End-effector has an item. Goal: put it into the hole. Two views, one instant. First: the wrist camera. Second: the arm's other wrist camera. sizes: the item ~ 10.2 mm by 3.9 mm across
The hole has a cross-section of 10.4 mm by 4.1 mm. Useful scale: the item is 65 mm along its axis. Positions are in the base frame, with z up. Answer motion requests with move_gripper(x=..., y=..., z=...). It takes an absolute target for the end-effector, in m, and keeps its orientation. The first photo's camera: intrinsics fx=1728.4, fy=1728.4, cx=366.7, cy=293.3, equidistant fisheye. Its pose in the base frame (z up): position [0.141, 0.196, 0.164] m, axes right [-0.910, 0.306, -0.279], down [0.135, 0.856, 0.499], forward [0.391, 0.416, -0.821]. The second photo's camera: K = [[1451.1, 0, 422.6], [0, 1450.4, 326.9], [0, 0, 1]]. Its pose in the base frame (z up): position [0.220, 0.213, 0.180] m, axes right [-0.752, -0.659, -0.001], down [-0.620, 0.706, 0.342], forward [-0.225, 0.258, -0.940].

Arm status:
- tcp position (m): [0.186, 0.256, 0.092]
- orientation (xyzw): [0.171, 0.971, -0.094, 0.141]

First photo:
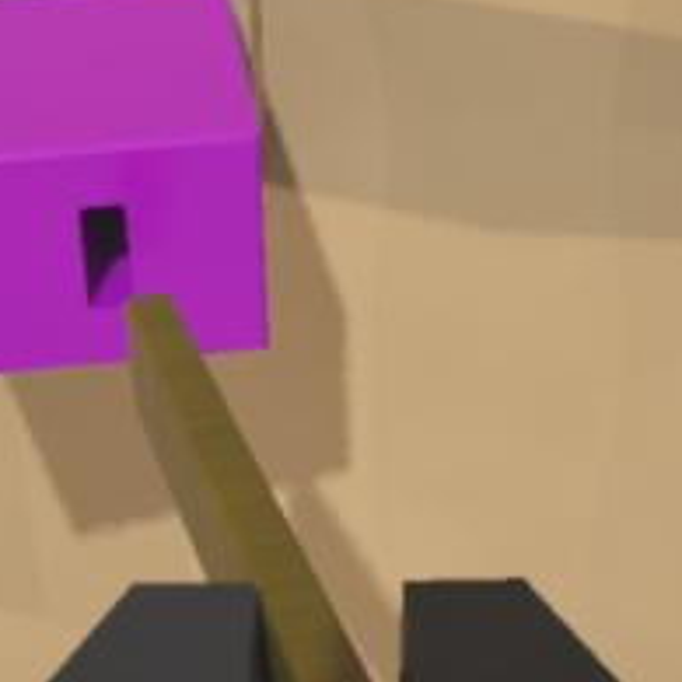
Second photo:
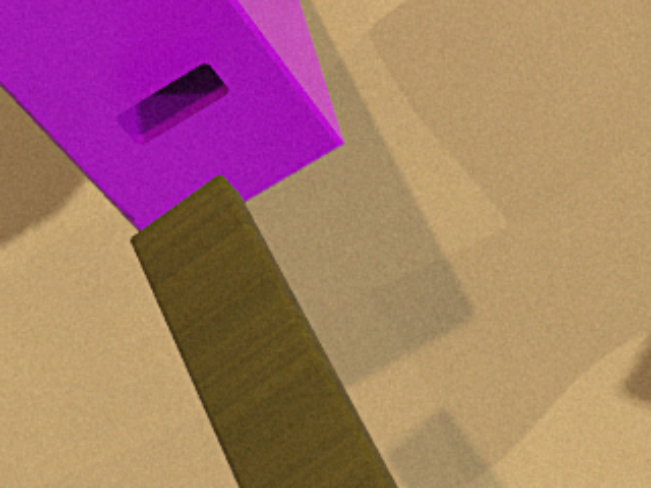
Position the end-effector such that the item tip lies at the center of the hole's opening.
move_gripper(x=0.193, y=0.251, z=0.082)
